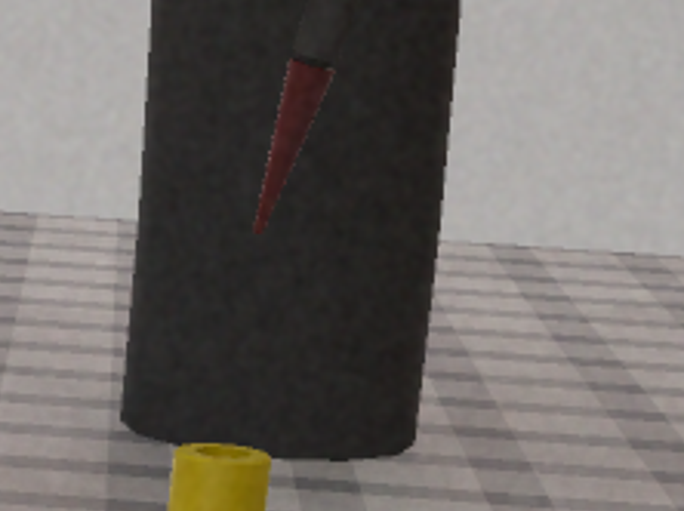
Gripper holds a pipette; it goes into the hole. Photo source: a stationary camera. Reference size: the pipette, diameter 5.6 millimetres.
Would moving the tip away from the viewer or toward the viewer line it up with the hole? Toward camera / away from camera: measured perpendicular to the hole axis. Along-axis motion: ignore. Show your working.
Tip at (257, 233), hole at (223, 452)
Gap along the axis ≈ 28.0 mm
Pushed straight in, it lands at (231, 459)
Its miss has a component of 6.1 px toward the viewer
Scale that way ≈ 1.47 px/mm
Offset = 6.1 / 1.47 = 4.1 mm
Answer: away

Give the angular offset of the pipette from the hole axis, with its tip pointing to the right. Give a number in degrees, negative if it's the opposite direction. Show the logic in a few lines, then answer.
Tip at (257, 233)
20 mm back along its center line: (310, 71)
If it were straight, that would be at (276, 65)
The difference has a component of 34.1 px to the right
At about 8.51 px/mm, that's 34.1 / 8.51 = 4.0 mm
Its top leans asin(4.0 / 20) = 12° that way, so its tip points to the left
Answer: -12

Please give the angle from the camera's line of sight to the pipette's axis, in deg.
82 degrees
